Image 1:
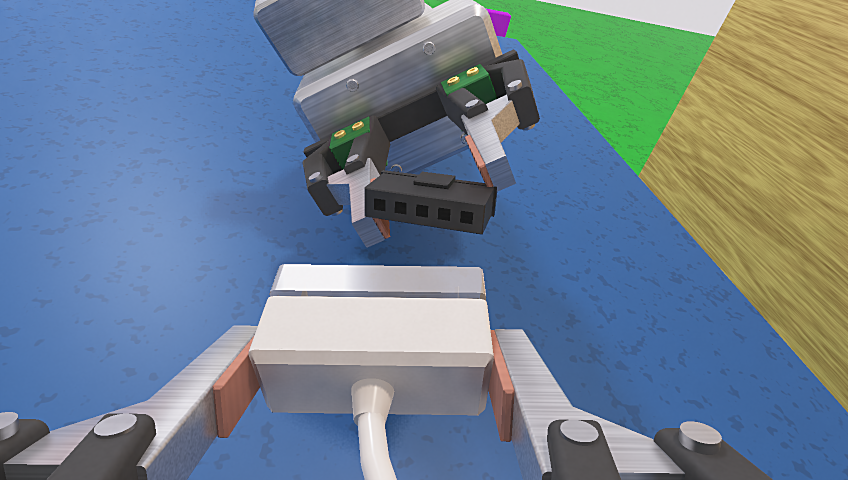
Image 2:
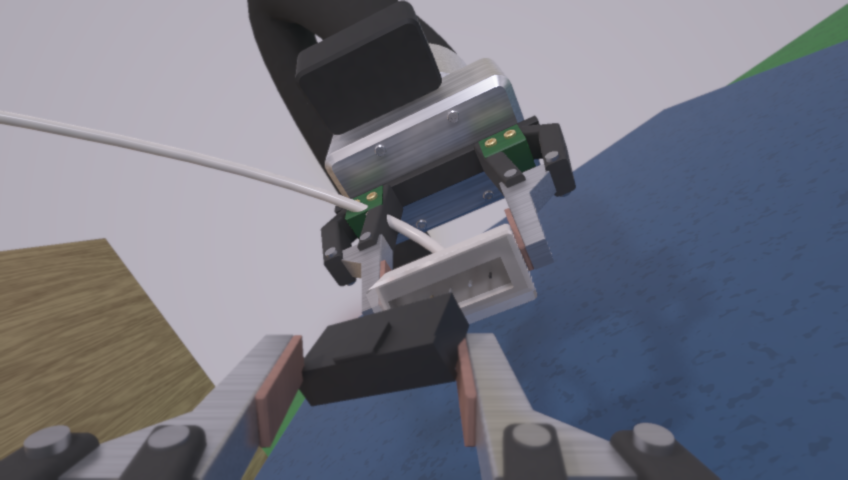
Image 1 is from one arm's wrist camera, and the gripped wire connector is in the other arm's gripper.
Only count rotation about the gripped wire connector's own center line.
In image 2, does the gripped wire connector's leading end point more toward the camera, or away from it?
Away

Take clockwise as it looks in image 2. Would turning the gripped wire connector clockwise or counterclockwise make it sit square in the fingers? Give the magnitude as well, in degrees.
28° clockwise

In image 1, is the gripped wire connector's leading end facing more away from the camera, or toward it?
Toward

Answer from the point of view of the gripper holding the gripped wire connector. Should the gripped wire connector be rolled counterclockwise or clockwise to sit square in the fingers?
Clockwise
